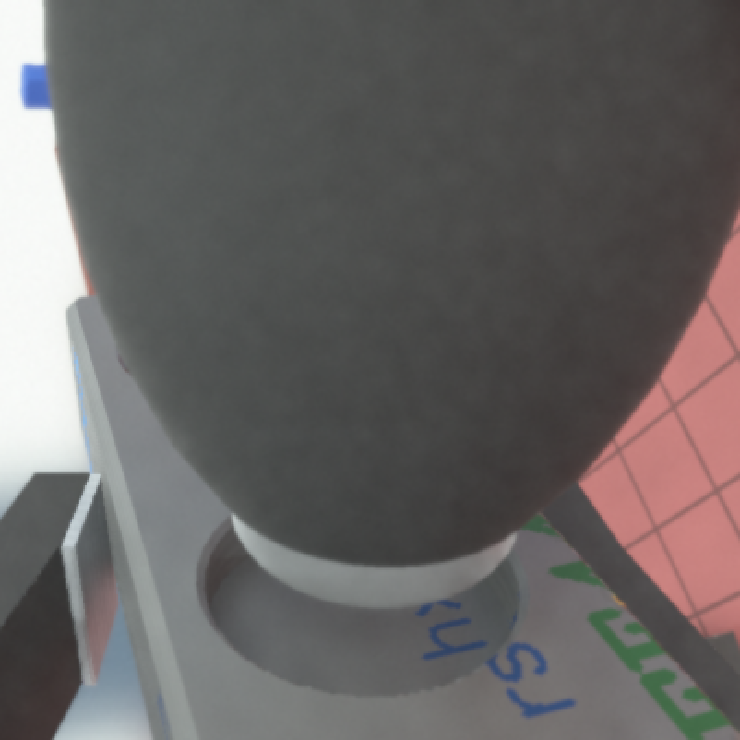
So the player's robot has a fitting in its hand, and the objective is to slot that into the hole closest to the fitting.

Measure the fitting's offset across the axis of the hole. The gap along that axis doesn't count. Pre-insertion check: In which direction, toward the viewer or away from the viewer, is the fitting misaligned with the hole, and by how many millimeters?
Away from the viewer, 1.3 mm
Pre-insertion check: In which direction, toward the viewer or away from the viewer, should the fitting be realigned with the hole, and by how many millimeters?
Toward the viewer, 1.3 mm
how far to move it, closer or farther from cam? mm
closer, 1.3 mm
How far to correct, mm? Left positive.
0.8 mm
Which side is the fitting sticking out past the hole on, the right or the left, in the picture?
right
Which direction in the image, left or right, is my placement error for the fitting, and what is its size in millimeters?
Right, 0.8 mm
